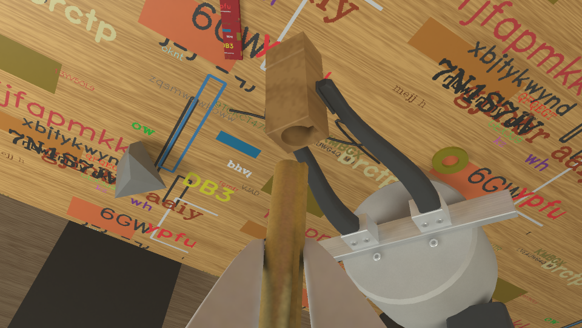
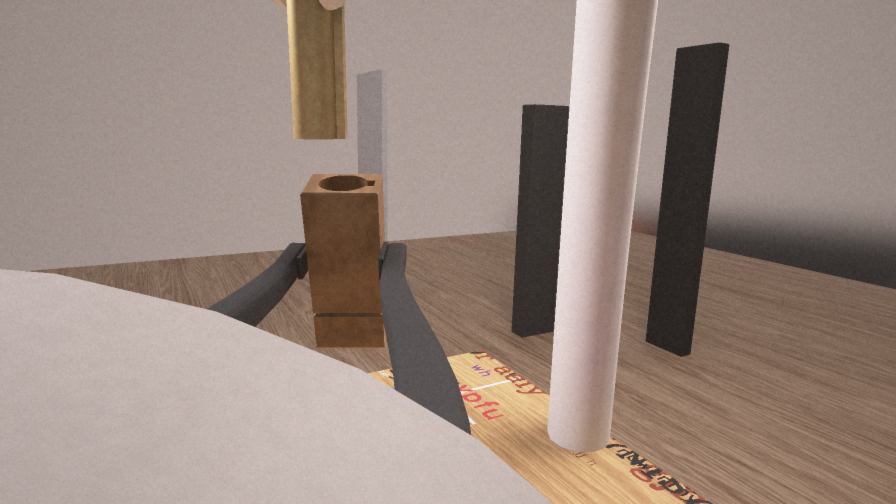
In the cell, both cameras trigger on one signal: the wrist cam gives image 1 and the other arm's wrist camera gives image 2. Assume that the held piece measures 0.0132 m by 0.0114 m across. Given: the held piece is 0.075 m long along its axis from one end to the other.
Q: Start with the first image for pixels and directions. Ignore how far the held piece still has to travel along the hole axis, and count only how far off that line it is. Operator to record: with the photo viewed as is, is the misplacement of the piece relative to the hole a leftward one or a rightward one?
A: Leftward

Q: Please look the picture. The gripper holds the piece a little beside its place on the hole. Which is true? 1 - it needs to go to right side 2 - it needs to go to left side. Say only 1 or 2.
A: 1

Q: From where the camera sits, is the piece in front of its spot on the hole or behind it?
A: behind

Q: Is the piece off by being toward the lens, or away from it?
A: Away from the lens, 4 mm.

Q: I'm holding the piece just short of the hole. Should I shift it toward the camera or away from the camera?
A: I should shift it toward the camera.

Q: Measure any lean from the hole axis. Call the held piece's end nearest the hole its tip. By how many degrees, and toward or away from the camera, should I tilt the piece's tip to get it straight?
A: 10 degrees, toward the camera.

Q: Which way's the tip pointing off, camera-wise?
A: Away from the camera.

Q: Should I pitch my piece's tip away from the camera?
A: No.

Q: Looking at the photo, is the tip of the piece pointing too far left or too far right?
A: It's pointing too far right.

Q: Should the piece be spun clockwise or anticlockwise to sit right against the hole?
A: anticlockwise

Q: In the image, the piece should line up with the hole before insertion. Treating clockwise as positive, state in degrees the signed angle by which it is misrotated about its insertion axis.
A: +4°
